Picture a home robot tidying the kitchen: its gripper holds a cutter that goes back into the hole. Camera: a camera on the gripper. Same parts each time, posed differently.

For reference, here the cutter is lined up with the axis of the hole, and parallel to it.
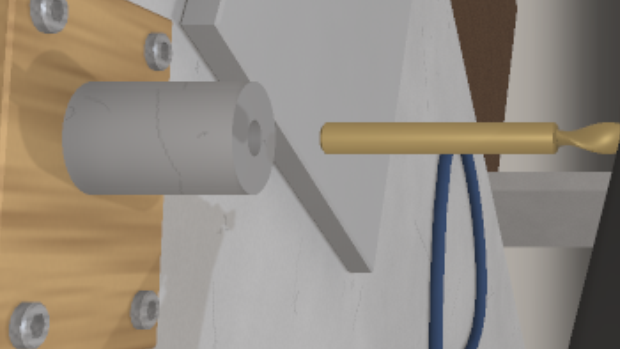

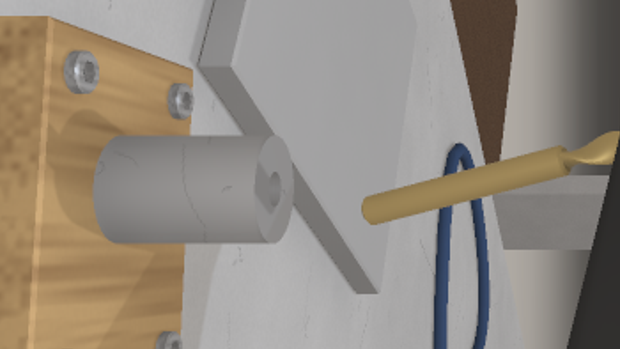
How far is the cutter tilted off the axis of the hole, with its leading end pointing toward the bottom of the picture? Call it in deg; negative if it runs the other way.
13.2

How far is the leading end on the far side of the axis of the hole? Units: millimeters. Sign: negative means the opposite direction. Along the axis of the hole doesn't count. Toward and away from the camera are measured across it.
3.9

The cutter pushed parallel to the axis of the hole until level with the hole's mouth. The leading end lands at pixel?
(285, 211)

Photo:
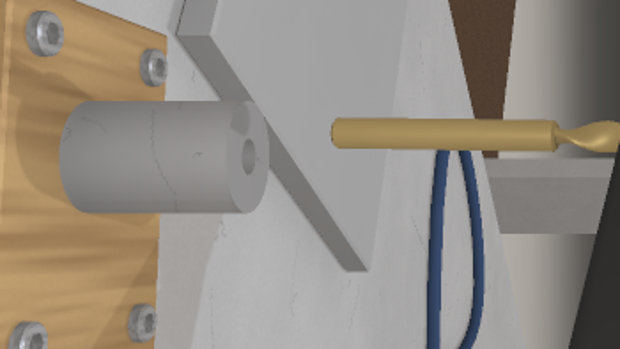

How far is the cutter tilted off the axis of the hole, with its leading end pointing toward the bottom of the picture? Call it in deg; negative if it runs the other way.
-0.9

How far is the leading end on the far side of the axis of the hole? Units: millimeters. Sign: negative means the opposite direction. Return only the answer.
2.7

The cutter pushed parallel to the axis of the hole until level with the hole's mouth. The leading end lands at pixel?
(257, 132)

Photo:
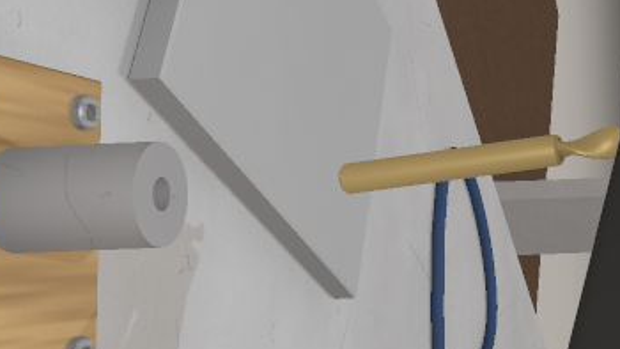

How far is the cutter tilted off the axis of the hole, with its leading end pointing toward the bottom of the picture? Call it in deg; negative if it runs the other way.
5.2

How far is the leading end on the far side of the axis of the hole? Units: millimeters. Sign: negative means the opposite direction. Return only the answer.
-2.3

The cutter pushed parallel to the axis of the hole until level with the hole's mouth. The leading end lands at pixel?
(152, 187)

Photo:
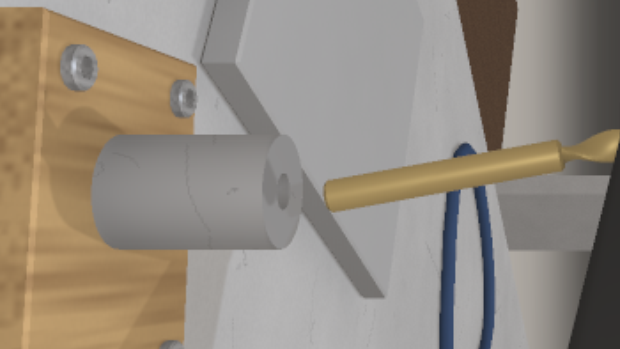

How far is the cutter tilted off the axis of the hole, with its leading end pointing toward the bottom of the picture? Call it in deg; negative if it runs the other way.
10.3

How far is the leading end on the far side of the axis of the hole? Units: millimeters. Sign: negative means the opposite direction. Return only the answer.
-1.4

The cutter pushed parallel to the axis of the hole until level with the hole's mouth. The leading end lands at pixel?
(279, 197)

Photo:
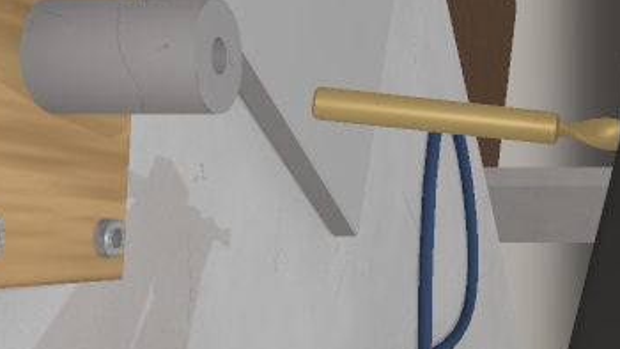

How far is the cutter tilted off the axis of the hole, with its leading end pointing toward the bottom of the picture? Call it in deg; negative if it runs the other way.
-6.5

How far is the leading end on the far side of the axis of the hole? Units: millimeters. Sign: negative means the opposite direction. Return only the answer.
-2.5

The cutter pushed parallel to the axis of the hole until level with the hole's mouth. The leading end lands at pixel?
(211, 102)

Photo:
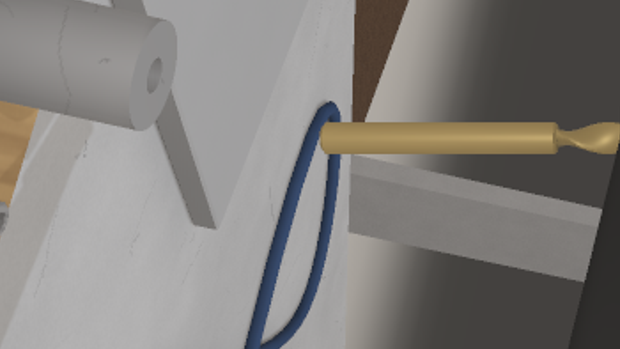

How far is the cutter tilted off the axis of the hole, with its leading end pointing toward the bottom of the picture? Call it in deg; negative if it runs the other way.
12.5

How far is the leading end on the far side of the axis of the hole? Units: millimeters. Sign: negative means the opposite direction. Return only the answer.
-2.2

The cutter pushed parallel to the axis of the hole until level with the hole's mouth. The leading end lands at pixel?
(142, 97)

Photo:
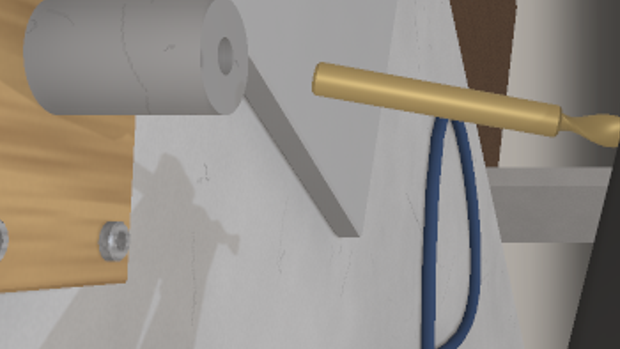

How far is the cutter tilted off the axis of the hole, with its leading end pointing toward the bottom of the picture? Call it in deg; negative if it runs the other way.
-10.8

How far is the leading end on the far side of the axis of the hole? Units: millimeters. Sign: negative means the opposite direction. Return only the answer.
-3.4

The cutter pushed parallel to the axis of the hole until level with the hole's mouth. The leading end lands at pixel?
(213, 77)
